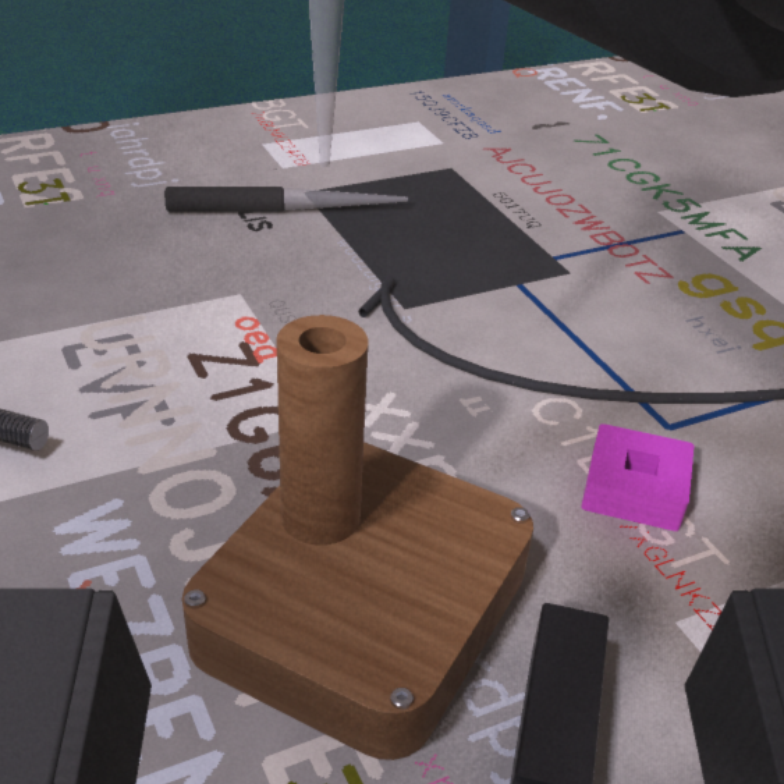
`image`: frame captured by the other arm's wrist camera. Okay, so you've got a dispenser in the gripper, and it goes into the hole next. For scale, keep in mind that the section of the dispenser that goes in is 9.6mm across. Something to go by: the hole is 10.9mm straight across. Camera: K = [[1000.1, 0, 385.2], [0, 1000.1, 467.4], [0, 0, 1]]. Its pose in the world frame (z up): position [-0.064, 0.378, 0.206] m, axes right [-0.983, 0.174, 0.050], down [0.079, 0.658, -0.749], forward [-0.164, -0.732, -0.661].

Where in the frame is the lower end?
(324, 165)
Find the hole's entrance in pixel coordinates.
(322, 340)
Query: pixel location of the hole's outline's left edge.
(298, 339)
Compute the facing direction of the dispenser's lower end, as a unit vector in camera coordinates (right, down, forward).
[-0.05, 0.75, 0.66]
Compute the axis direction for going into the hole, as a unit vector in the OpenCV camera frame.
[-0.05, 0.75, 0.66]
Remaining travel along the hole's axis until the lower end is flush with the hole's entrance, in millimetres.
42.1 mm
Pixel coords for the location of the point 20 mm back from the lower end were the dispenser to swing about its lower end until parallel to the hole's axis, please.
(325, 64)
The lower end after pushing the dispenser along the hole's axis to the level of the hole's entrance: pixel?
(322, 339)
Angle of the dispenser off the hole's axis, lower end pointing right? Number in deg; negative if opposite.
0
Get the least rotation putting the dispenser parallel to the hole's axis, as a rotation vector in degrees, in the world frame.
[0, 0, 0]
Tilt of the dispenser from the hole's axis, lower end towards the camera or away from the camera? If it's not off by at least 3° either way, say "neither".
neither
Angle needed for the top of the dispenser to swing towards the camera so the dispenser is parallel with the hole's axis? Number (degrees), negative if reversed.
0
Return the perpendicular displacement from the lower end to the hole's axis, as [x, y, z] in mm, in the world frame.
[0.2, 0.4, 0.0]
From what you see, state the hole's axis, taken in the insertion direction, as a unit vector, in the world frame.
[0.00, 0.00, -1.00]
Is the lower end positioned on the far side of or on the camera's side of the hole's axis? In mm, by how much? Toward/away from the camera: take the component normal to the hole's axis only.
0.4 mm to the far side
